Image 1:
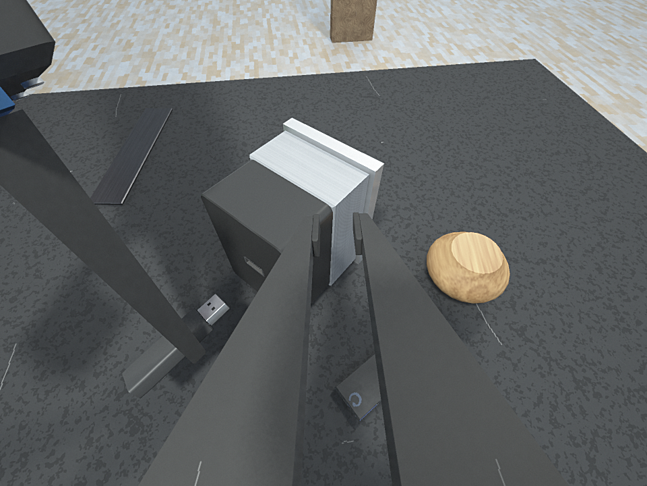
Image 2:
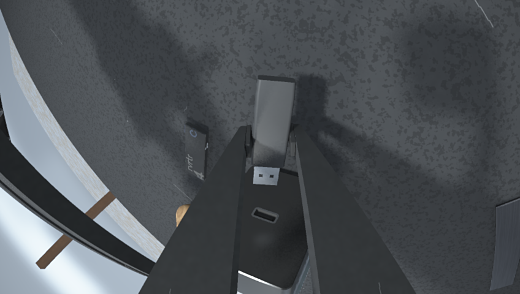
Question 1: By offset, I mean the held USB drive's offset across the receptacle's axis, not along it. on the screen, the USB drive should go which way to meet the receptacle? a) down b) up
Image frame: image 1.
b
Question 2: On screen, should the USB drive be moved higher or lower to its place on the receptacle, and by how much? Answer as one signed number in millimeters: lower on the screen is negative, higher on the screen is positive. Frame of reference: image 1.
+2.2 mm
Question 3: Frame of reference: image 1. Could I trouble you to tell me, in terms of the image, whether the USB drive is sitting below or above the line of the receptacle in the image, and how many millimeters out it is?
Below, 2.2 mm
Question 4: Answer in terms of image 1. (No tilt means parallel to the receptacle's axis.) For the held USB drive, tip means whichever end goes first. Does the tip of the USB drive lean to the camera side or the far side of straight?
It leans to the camera side, by 7°.
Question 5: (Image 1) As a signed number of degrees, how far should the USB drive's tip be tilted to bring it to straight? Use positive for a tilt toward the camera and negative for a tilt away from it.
-7°
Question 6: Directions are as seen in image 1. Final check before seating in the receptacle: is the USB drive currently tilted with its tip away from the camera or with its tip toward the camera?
It is tilted with its tip 7° toward the camera.
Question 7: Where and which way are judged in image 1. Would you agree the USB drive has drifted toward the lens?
No
